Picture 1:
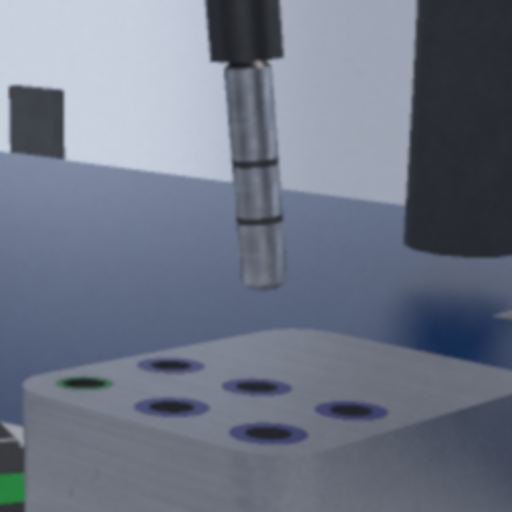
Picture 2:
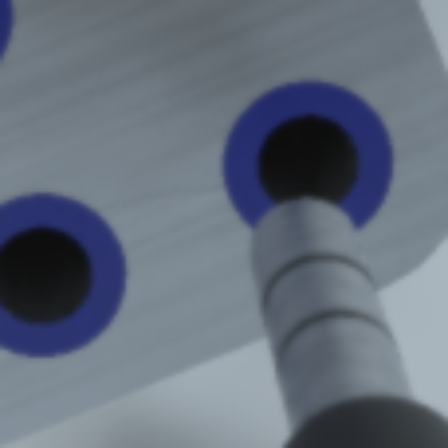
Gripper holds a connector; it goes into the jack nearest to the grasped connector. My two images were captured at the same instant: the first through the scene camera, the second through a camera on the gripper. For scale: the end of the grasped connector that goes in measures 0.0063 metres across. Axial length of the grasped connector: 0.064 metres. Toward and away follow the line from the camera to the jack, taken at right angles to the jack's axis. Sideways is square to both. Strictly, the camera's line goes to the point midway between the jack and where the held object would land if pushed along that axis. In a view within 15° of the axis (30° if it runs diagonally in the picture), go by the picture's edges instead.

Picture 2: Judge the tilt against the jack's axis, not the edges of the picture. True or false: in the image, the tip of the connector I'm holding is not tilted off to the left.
True

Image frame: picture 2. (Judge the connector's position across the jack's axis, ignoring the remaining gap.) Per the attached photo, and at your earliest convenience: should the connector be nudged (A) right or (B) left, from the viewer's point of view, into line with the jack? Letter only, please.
A

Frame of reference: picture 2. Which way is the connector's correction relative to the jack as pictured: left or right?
Right

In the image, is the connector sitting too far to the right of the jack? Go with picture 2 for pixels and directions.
No

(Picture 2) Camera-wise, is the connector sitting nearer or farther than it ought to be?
nearer

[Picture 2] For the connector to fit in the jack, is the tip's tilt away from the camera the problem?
No
